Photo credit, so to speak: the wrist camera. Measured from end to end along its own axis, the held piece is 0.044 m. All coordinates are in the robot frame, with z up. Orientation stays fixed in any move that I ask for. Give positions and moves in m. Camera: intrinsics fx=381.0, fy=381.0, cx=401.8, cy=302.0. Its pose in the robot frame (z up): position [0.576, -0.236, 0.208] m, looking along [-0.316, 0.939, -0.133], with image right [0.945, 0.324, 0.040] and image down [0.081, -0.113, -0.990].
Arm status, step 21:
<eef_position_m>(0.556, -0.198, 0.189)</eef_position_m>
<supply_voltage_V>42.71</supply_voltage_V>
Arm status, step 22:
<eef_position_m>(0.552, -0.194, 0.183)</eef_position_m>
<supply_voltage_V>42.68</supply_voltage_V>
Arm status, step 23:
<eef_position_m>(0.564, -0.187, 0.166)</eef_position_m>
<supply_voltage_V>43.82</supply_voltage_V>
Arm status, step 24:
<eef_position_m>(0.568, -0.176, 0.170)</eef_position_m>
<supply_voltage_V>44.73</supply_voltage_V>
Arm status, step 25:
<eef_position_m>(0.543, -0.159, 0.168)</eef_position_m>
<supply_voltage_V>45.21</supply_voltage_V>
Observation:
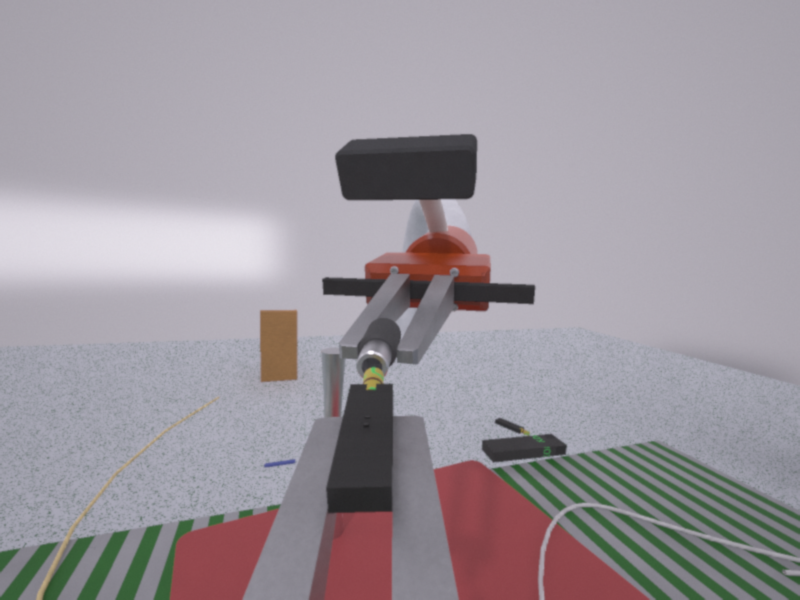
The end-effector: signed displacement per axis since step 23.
(-0.021, 0.028, 0.002)
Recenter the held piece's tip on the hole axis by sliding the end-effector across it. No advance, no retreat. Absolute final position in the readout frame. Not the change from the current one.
(0.541, -0.159, 0.167)
